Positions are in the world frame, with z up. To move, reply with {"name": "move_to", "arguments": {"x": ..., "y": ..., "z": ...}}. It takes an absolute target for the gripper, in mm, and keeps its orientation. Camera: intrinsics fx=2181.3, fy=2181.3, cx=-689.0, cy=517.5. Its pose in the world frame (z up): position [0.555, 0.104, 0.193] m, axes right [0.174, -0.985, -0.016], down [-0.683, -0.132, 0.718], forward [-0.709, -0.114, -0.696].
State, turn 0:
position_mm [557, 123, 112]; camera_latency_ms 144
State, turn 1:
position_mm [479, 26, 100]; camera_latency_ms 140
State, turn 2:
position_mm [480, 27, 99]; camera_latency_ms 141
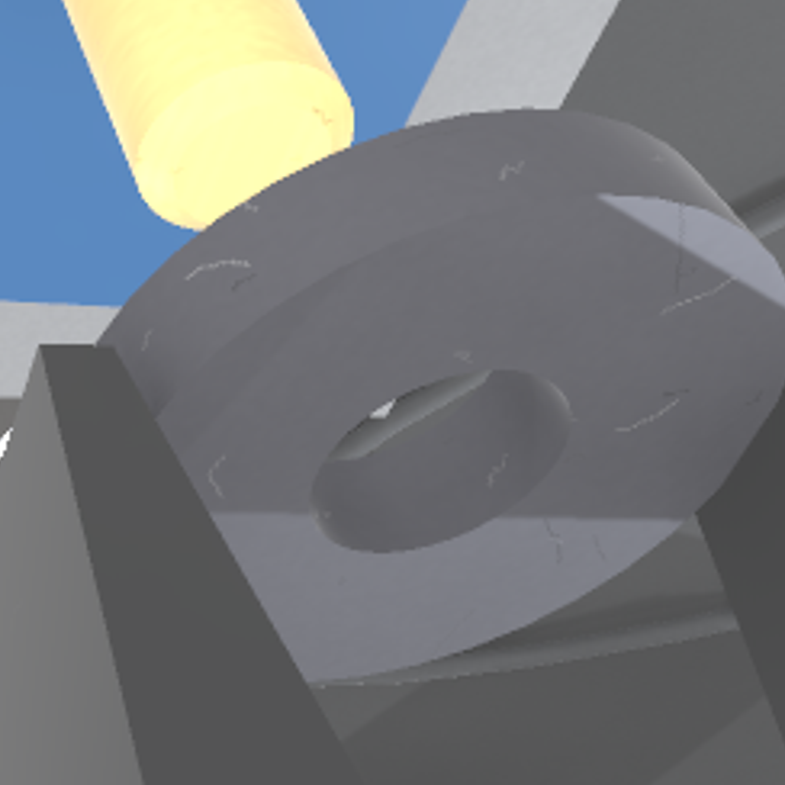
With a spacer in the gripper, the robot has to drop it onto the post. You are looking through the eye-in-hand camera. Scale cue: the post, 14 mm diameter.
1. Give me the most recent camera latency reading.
141 ms
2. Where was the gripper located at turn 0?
[557, 123, 112]
